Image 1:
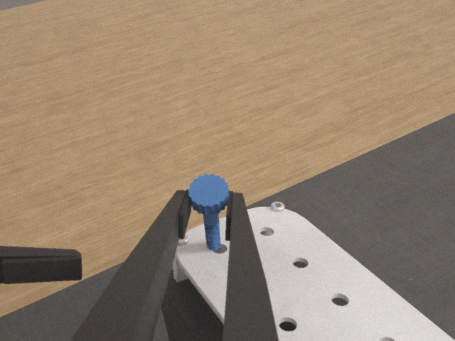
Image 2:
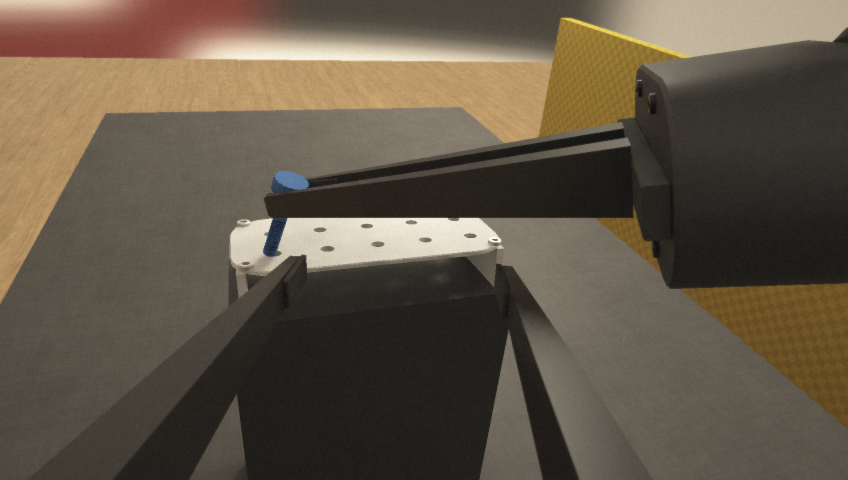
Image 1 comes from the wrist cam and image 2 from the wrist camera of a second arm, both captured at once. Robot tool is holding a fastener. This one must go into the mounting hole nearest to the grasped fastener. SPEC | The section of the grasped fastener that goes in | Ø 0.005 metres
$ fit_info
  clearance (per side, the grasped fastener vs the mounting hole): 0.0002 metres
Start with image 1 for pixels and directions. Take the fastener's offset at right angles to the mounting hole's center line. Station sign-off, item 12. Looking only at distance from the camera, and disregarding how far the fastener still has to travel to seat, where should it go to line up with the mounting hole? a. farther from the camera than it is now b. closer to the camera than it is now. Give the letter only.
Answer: b
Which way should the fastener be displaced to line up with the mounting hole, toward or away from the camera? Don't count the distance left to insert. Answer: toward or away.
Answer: toward
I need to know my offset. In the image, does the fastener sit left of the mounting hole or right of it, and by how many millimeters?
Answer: Left of it, 2.0 mm
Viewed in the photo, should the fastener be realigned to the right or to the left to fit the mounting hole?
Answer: Right
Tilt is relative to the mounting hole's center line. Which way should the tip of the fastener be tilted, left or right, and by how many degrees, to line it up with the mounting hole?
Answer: Left, 2.6 degrees
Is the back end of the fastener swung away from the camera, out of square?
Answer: No
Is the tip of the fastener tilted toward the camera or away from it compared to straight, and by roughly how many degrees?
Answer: Away from the camera, 20.9°
